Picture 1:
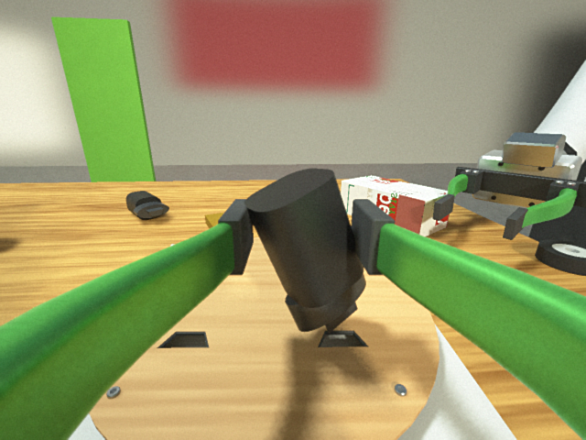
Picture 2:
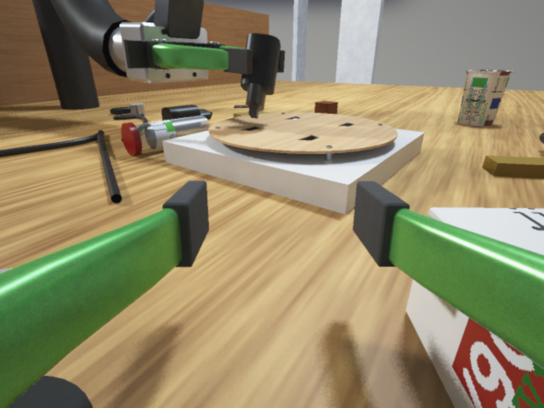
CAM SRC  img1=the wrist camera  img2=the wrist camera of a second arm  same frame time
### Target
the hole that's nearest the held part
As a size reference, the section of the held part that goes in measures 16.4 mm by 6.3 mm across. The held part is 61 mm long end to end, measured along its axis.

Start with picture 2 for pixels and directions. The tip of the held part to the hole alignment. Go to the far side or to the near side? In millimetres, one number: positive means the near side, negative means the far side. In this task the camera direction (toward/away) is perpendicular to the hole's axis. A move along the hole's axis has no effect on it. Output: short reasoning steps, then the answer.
Picture 2: lower end at (253, 116), hole at (251, 128)
Picture 1: lower end at (339, 317), hole at (341, 338)
Let g be the gap along the axis, d the offset away from picture 2's camera, and s the offset to the right in picture 2
s ≈ 1.8 mm
In picture 2 it looks 9.9 mm out along the axis: 0.98 g + 0.2 d = 9.9
In picture 1 it looks 7.9 mm out along the axis: 0.74 g - 0.54 d + 0.4 s = 7.9
Solving: g = 10.0 mm, d = 0.4 mm
So: 0.4

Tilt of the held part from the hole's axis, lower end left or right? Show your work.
Lower end at (253, 116)
50 mm back along its center line: (262, 55)
If it were straight, that would be at (252, 50)
The difference has a component of 10.5 px right
At about 1.25 px/mm, that's 10.5 / 1.25 = 8.4 mm
Its top leans asin(8.4 / 50) = 10° that way, so its lower end points left
So: Left

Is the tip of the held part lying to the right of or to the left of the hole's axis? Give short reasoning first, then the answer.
Lower end at (253, 116), hole at (251, 128)
Gap along the axis ≈ 10.0 mm
Pushed straight in, it lands at (253, 128)
Its miss has a component of 2.1 px right
Scale that way ≈ 1.17 px/mm
Offset = 2.1 / 1.17 = 1.8 mm
So: Right

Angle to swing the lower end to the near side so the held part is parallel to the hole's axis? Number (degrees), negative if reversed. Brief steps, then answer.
If it were straight, the held part would be seen about 81° from end-on
It's seen about 100° from end-on
Its top leans 100 - 81 = 19° to the far side, so its lower end points to the near side
So: -19

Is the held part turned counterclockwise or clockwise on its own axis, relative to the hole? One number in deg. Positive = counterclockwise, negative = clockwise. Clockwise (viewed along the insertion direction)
30
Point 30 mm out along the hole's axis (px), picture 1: (346, 277)
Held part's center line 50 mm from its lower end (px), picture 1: (298, 216)
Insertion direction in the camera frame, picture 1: [-0.01, 0.94, 0.34]
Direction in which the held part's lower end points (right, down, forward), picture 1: [0.35, 0.85, 0.40]
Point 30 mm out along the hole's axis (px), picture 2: (250, 91)
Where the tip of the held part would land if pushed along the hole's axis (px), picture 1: (337, 336)
